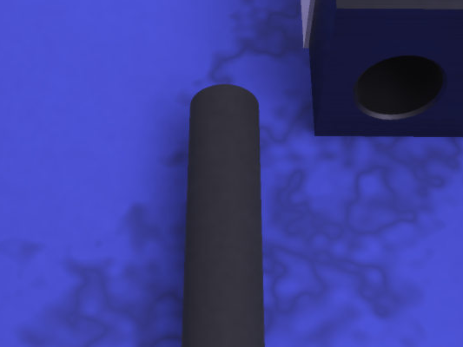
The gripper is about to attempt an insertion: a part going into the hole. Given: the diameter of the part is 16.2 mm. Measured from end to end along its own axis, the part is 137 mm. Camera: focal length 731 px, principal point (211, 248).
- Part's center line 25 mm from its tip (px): (223, 196)
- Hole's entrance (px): (399, 89)
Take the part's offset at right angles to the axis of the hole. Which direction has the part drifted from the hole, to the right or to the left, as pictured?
It has drifted to the left.
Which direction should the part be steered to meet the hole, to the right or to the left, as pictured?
It should be steered to the right.
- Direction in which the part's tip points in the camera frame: [0.01, -0.87, 0.49]
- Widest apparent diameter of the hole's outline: 89 px
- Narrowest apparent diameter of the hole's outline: 57 px
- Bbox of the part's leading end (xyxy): [190, 84, 258, 129]
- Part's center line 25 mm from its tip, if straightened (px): (223, 196)
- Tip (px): (224, 107)
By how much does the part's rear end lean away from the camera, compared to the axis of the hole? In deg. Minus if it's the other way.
+1
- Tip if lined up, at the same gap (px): (399, 93)
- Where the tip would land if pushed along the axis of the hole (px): (224, 103)
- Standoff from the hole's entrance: 1 mm
